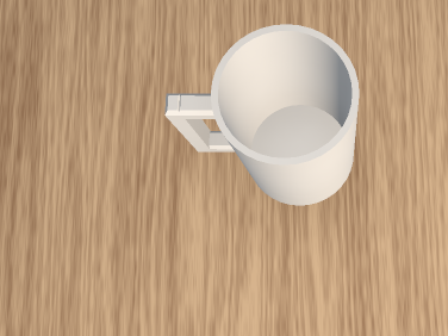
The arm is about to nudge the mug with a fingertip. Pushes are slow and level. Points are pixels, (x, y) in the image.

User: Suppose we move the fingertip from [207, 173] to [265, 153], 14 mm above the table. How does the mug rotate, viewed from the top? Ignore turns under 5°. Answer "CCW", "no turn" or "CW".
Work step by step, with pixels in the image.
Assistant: In the image, it goes mostly right.
The center of mass is at [284, 131]. Projected to the push's height, it's at [289, 146].
The push's line passes through the center of mass.
Pushing right, through the center of mass, slides it with almost no turn.
Answer: no turn
